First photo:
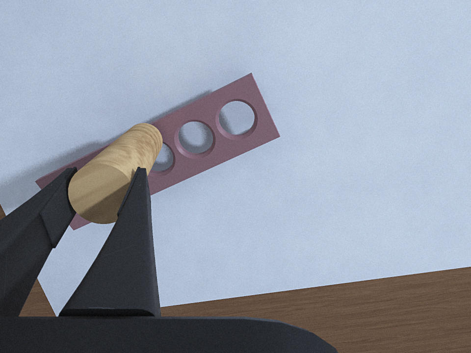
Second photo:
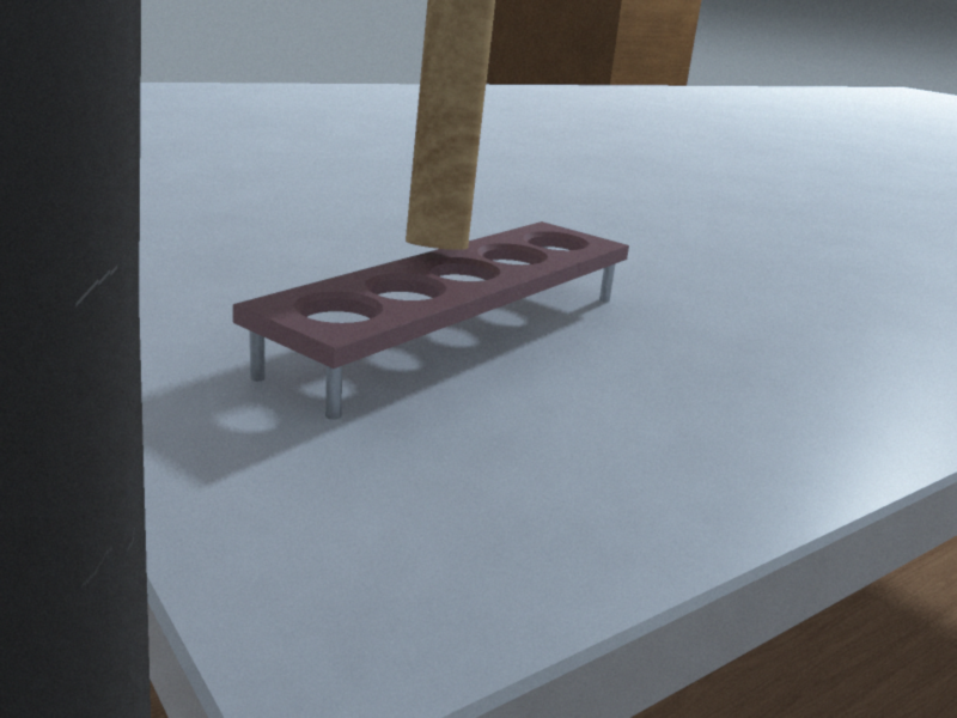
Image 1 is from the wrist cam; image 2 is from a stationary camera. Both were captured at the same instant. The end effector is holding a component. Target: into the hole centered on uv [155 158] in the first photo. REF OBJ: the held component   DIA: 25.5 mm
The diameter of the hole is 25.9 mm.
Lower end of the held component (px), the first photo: (144, 141)
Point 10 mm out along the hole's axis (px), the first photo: (152, 163)
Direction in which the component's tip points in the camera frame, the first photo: [-0.10, -0.28, 0.95]
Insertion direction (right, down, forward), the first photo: [0.00, -0.41, 0.91]
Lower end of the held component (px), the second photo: (436, 244)
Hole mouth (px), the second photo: (463, 268)
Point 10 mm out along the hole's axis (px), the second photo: (465, 244)
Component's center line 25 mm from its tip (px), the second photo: (443, 181)
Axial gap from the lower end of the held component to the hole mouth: 5.7 mm
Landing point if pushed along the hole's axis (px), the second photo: (435, 257)
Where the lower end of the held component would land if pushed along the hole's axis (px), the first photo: (146, 138)

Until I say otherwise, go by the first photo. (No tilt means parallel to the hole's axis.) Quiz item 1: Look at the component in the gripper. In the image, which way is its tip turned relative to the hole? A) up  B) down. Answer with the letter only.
B

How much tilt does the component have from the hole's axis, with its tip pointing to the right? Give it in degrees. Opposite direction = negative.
-6

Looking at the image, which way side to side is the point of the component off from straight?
Left

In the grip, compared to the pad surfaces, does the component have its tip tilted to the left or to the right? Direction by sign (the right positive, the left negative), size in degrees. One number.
-6

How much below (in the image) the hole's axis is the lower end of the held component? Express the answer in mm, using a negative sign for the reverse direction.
-15.4

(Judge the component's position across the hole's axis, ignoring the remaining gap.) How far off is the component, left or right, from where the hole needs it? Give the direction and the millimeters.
5.1 mm left

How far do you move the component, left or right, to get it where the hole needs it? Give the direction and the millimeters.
5.1 mm right

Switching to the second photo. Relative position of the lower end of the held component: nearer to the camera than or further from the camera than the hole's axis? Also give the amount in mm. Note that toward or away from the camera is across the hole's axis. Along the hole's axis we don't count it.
Further, 11.8 mm

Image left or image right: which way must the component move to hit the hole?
Image right

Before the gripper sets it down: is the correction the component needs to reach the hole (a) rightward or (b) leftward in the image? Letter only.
a
